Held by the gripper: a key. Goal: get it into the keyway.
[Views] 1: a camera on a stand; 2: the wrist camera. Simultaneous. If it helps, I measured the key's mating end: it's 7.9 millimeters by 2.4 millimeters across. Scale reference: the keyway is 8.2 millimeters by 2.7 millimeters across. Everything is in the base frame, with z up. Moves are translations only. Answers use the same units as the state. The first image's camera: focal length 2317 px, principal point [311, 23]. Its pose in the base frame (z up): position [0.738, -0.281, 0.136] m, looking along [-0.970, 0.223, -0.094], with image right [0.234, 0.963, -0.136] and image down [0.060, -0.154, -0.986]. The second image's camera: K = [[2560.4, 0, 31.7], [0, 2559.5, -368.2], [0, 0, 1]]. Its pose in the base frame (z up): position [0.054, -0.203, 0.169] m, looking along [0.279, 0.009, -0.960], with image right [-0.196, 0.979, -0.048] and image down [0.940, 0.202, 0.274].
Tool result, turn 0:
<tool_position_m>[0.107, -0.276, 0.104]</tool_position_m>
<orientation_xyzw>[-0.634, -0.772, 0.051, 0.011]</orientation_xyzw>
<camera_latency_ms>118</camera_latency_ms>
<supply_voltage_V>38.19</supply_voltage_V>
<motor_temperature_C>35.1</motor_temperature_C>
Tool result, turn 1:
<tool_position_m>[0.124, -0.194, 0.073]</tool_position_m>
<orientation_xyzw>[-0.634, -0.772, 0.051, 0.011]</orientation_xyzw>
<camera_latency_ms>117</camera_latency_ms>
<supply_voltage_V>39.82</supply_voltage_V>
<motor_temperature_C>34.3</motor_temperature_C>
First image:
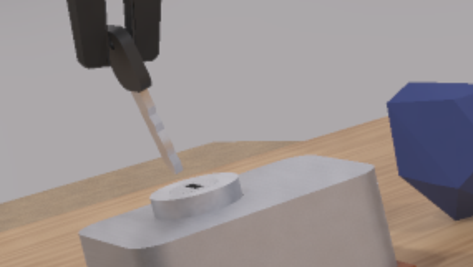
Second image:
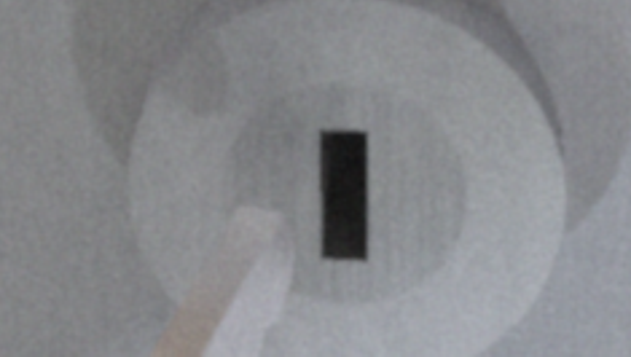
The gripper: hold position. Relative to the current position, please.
[0.000, 0.000, 0.000]
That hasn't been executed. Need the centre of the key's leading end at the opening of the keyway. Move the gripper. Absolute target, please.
[0.123, -0.190, 0.068]
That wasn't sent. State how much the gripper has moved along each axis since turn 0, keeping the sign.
[0.017, 0.082, -0.031]
